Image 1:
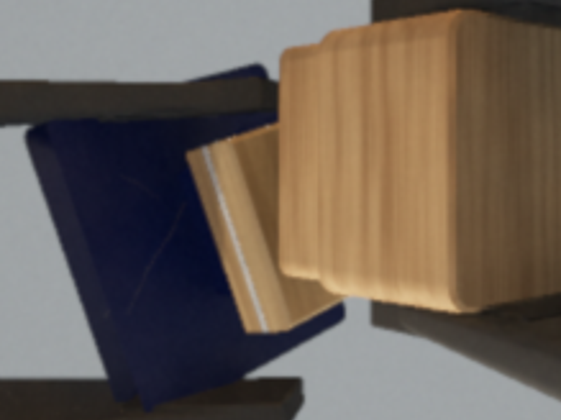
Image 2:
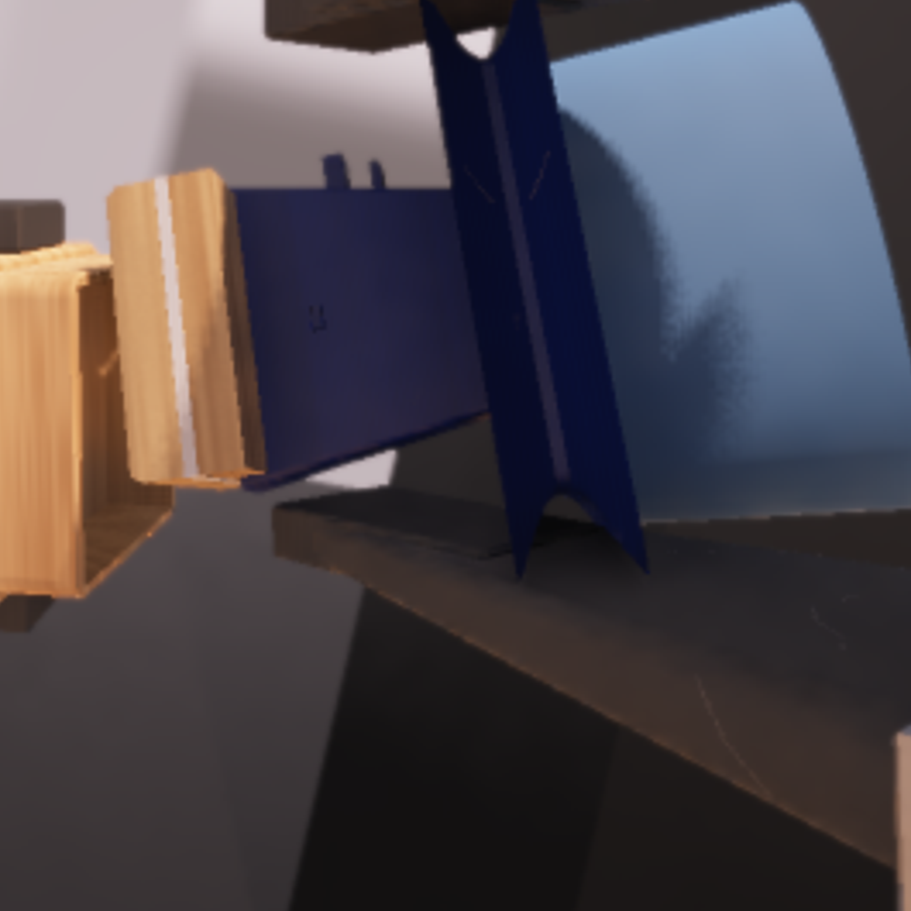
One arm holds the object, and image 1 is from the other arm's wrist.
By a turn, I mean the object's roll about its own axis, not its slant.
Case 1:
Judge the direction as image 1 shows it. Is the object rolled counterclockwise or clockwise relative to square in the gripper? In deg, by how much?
counterclockwise, 11.5°

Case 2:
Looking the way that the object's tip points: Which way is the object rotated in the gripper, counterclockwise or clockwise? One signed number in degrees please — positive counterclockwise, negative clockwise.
-11.5

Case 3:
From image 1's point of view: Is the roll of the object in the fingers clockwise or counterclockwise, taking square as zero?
counterclockwise

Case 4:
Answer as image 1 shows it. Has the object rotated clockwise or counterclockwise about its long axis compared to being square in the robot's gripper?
counterclockwise
